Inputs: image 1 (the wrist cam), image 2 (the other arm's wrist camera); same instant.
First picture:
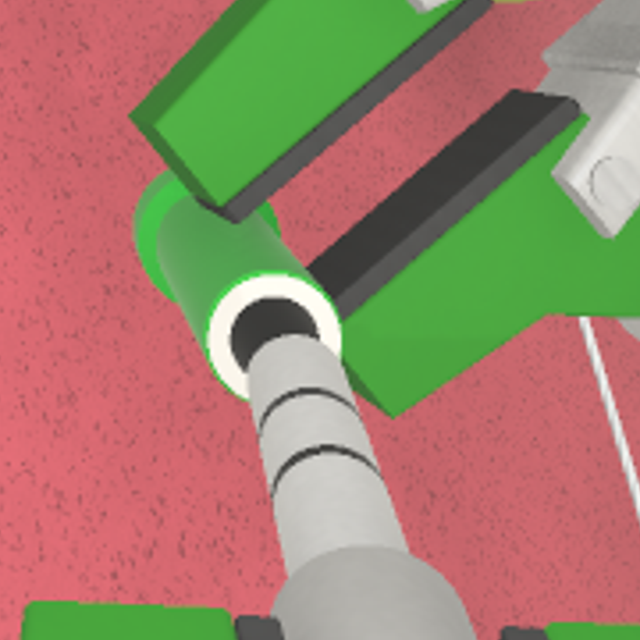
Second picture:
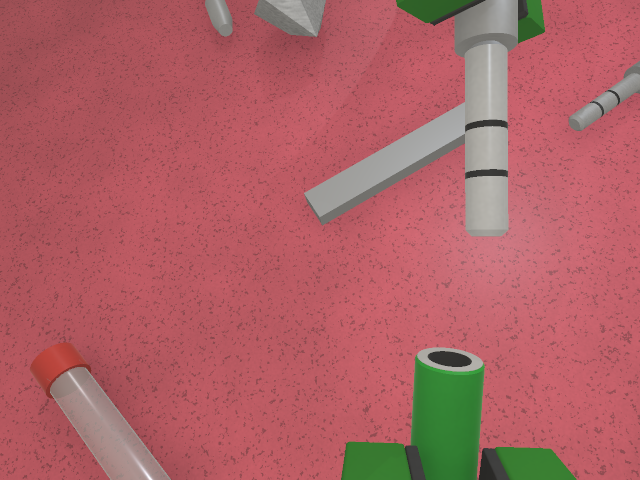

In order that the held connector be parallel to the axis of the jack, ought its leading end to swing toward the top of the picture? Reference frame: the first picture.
No
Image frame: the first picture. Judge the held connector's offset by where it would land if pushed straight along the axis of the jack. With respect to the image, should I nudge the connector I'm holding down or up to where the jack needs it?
down
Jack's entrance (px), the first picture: (274, 340)
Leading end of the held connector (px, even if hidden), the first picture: (293, 375)
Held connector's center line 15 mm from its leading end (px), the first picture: (325, 485)
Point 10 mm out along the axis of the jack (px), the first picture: (301, 381)
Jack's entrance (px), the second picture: (449, 358)
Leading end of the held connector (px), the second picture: (486, 236)
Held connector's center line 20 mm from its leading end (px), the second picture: (485, 109)
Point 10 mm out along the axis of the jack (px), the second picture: (453, 298)
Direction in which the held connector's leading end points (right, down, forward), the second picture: [0.00, 1.00, -0.02]
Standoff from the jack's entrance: 2.02 cm
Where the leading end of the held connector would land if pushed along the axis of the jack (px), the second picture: (477, 360)
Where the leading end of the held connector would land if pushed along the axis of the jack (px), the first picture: (240, 293)
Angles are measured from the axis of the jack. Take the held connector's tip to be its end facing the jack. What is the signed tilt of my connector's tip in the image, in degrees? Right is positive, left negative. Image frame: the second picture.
3.8°
